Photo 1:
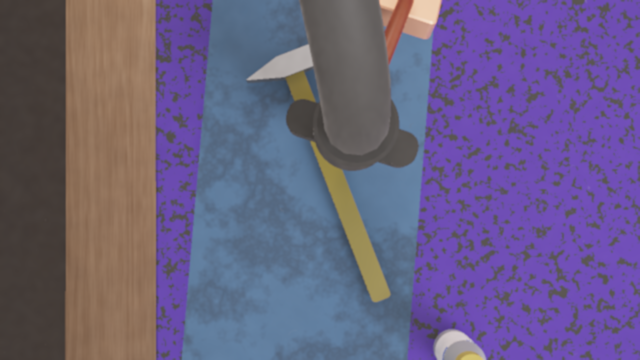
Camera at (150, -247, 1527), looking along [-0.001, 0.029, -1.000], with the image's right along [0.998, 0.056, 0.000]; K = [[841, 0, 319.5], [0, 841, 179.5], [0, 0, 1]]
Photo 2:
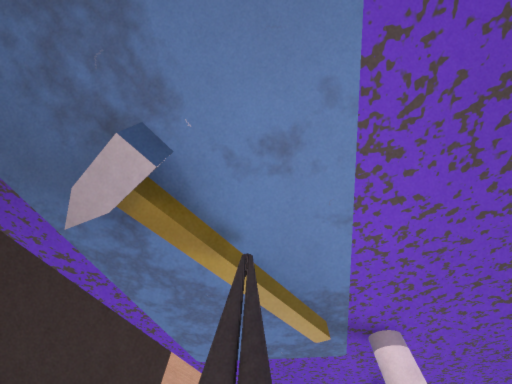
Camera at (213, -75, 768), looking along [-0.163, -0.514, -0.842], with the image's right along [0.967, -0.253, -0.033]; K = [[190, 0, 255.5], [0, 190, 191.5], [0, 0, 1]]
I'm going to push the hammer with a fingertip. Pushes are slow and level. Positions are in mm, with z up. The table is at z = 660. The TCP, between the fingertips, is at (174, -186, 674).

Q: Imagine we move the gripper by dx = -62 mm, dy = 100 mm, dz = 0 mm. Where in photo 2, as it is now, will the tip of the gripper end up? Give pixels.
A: (84, 152)

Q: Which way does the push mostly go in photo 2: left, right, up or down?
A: left

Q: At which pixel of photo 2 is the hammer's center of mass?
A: (146, 201)

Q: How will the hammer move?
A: It slides, and turns counterclockwise by about 15° (seen from above).

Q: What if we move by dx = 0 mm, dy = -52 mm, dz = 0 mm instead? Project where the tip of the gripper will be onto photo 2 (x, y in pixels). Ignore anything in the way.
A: (263, 294)

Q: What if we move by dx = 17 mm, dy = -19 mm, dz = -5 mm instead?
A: (274, 263)
